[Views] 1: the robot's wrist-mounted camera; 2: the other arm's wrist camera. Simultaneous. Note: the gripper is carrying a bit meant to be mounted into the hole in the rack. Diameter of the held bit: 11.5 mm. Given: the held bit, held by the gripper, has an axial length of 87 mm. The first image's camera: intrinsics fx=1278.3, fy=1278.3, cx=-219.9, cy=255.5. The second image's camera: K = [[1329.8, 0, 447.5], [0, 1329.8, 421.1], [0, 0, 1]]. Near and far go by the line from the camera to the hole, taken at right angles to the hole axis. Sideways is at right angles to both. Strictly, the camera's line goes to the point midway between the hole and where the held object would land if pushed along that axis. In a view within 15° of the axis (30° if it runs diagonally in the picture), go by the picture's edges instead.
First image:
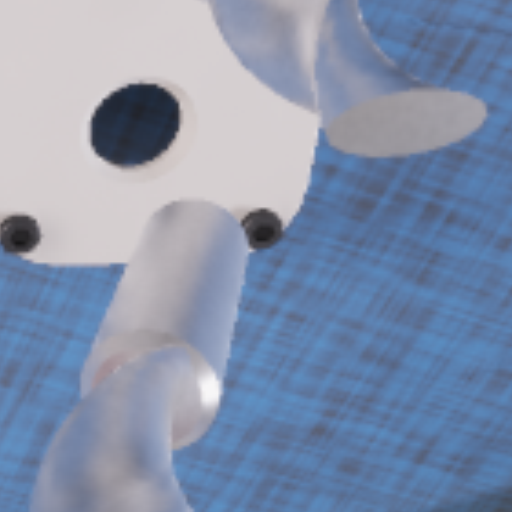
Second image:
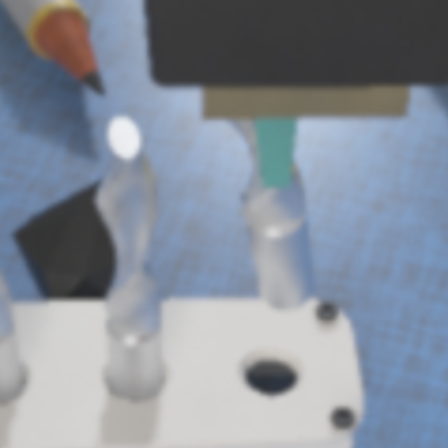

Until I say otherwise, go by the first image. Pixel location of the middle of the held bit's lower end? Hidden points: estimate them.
[193, 245]
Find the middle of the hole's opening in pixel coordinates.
[138, 131]
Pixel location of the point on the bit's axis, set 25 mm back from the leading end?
[166, 332]
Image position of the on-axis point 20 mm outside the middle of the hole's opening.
[181, 201]
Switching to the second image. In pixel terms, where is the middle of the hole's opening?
[271, 372]
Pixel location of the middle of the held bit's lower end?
[286, 287]
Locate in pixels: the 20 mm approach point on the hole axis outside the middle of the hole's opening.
[275, 309]
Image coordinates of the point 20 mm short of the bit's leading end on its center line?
[280, 248]
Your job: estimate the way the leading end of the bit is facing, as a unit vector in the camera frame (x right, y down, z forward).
[-0.06, 0.28, 0.96]
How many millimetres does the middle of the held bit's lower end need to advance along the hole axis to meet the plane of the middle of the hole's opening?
26.8 mm
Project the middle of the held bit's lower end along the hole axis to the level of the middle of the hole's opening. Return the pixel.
[280, 372]
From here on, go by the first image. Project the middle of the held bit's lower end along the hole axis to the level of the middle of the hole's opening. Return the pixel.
[135, 145]
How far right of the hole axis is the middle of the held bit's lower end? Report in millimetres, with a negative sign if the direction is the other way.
-1.2
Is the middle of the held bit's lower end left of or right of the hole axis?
Left
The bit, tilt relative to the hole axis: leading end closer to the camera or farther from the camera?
Farther
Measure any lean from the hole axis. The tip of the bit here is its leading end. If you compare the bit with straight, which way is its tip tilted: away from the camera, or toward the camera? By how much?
Away from the camera, 19.4 degrees
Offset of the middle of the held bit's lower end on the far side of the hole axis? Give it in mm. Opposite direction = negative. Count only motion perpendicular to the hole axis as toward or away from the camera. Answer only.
1.6
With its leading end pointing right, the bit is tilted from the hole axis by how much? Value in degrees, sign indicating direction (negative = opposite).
14.0
